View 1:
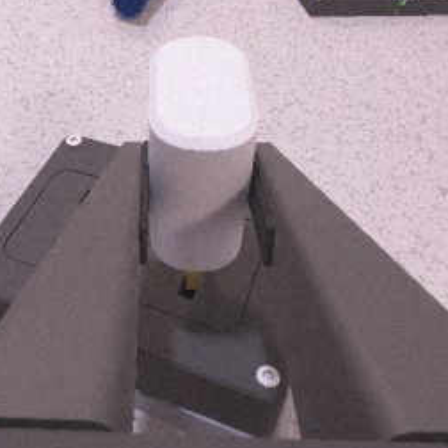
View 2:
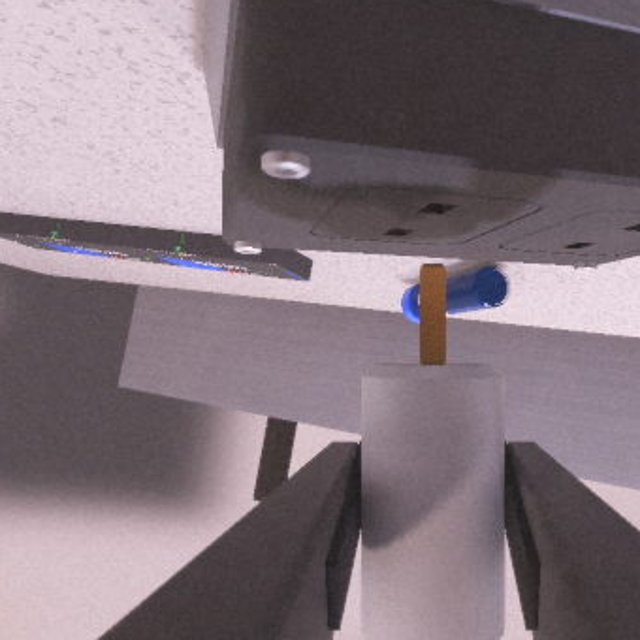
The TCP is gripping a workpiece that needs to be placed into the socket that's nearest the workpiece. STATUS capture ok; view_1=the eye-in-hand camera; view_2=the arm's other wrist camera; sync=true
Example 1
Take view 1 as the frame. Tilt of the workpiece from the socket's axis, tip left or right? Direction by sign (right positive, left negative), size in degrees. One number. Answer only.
0

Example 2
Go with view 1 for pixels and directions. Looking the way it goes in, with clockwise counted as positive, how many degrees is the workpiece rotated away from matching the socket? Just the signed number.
-21

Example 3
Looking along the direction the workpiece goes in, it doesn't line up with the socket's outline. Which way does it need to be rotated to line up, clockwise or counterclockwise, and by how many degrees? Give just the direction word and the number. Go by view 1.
clockwise 21

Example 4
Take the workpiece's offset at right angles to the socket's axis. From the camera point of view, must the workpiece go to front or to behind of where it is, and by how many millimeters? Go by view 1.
To behind, 5 mm

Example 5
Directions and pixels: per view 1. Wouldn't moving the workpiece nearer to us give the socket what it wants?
No
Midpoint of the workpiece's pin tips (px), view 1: [191, 249]
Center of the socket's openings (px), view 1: [199, 259]
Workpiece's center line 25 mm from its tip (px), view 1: [194, 189]
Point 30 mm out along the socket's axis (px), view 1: [205, 192]
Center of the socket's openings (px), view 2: [415, 221]
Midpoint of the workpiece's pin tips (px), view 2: [432, 274]
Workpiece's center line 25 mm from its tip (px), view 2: [432, 414]
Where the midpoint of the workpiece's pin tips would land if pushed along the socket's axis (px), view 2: [432, 216]
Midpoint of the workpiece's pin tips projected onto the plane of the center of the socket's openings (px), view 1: [189, 271]

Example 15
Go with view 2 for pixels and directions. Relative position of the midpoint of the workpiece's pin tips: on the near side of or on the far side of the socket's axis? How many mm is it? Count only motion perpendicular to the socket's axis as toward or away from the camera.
Near side, 4 mm

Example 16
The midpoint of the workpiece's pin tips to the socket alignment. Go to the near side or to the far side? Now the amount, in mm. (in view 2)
Far side, 4 mm

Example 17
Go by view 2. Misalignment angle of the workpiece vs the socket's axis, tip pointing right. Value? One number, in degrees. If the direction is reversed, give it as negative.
0
